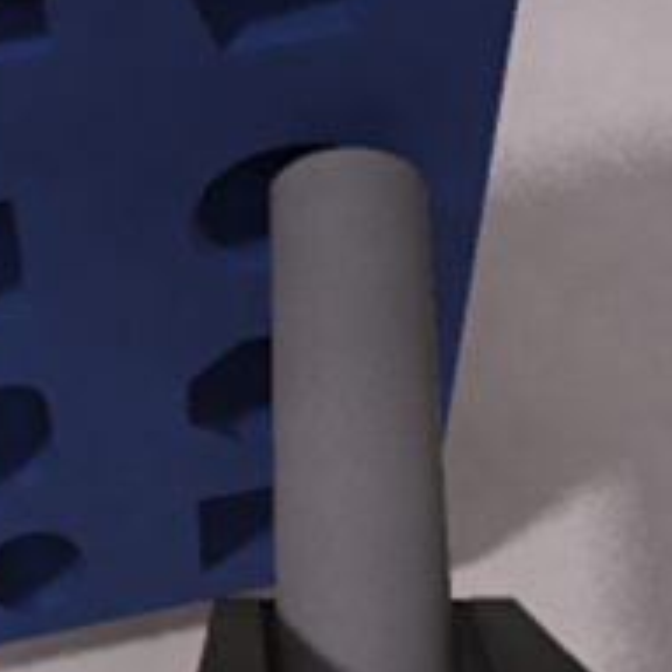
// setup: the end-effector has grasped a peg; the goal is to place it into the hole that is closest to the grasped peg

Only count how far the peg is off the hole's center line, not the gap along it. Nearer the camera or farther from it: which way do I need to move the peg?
Farther from it.

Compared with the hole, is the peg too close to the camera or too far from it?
Too close

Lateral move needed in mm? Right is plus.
-6 mm

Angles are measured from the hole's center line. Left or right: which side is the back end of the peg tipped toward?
Left

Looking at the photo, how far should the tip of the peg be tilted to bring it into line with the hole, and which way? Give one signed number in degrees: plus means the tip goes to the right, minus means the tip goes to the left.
-14°
